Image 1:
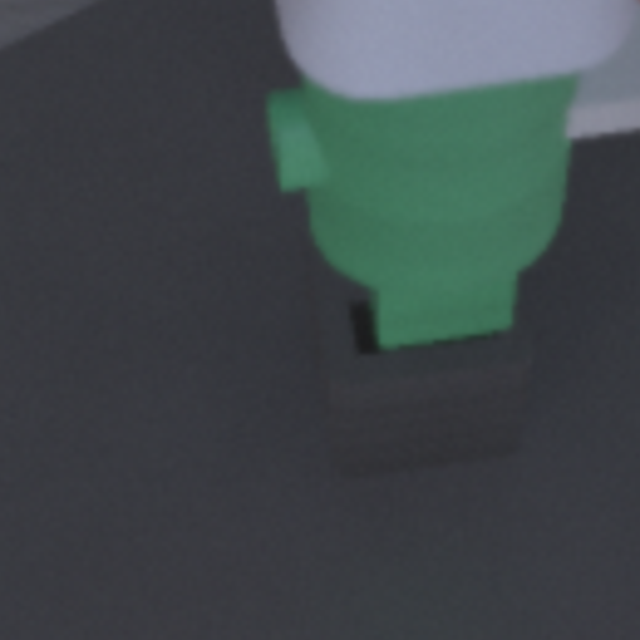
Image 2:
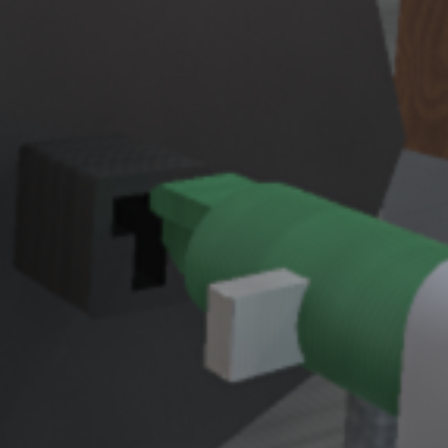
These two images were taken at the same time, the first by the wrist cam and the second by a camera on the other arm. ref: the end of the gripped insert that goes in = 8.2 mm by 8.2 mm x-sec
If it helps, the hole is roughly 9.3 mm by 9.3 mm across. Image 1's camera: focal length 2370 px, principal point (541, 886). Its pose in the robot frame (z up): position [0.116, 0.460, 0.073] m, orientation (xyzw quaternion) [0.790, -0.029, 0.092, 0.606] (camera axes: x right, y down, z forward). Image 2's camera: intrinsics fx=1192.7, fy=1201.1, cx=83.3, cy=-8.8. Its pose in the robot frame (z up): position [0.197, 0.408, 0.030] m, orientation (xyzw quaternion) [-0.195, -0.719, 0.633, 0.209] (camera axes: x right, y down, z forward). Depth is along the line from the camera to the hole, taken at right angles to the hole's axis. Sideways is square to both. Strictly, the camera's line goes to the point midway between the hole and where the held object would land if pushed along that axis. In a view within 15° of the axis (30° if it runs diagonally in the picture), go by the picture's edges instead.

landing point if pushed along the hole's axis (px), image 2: (150, 204)
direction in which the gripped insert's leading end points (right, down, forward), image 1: [-0.07, 0.26, 0.96]
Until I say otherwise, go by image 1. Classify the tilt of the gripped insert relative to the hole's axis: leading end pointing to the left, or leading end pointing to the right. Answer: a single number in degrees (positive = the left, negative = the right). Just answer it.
0.0
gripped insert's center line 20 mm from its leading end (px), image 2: (327, 285)
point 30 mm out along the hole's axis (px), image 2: (396, 362)
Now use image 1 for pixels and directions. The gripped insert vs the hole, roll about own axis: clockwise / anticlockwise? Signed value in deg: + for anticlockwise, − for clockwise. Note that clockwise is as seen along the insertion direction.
1.2
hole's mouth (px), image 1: (416, 282)
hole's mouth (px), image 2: (151, 240)
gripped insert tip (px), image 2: (170, 213)
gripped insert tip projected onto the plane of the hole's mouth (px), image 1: (431, 330)
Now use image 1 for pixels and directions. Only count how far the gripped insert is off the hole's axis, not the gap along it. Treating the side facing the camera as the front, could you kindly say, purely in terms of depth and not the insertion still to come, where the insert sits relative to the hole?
In front of it
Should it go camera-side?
No.
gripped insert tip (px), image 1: (432, 306)
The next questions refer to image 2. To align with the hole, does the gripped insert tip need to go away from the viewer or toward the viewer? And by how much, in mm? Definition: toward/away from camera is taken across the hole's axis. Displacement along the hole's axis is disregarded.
away, 1.9 mm
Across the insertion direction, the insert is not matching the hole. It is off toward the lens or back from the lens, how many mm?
Toward the lens, 1.9 mm.
